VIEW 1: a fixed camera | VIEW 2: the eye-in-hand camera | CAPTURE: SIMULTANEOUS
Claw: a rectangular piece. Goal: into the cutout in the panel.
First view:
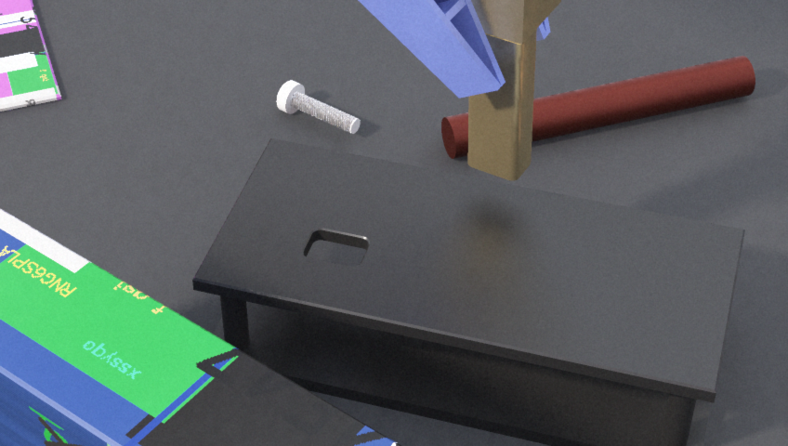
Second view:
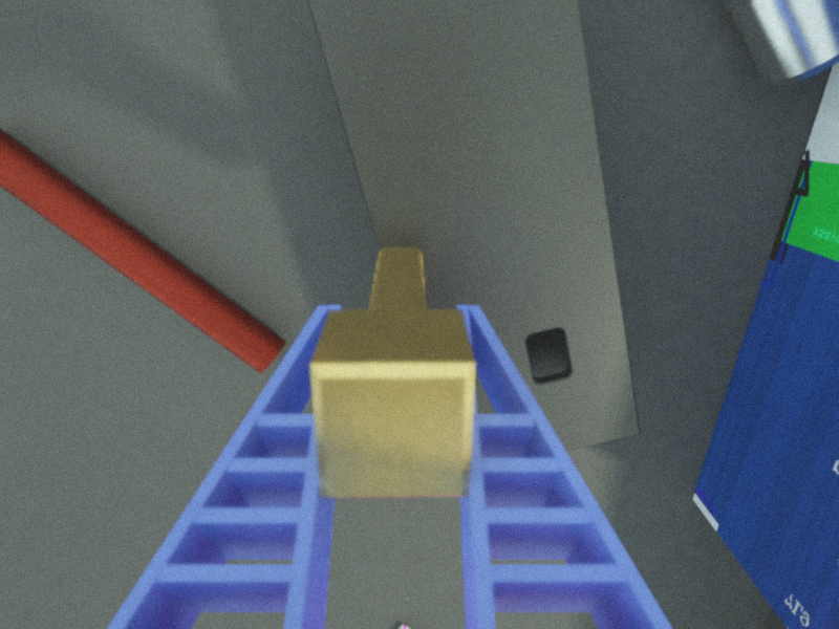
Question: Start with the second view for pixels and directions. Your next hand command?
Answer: Turn the rectangular piece 14 degrees anticlockwise, as seen from its back end. Move the rectangular piece 22 mm to the right and 28 mm further from the camera. Then push it straight in.
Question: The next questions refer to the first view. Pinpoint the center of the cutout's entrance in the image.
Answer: [336, 246]
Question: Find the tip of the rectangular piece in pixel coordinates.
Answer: [499, 163]
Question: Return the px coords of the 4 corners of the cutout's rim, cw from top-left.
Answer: [314, 227], [370, 238], [358, 267], [301, 255]
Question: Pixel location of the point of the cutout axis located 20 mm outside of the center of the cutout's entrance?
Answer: [333, 168]
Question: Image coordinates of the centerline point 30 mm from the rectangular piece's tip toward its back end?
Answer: [502, 37]
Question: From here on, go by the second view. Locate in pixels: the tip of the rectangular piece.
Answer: [400, 276]
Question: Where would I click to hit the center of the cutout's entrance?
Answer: [549, 356]
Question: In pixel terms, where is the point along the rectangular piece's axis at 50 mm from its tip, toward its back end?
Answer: [393, 435]
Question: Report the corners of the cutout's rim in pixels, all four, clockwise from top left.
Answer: [524, 336], [564, 326], [573, 376], [535, 385]
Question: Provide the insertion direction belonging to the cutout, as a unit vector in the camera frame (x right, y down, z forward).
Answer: [-0.01, -0.33, 0.94]
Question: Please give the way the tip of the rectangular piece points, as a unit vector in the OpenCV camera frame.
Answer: [-0.01, -0.37, 0.93]
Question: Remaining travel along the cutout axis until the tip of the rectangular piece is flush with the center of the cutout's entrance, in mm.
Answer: 7 mm
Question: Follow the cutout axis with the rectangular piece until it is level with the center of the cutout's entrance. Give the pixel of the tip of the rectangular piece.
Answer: [400, 266]
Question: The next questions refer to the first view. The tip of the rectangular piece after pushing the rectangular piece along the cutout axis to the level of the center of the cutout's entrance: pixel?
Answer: [497, 192]
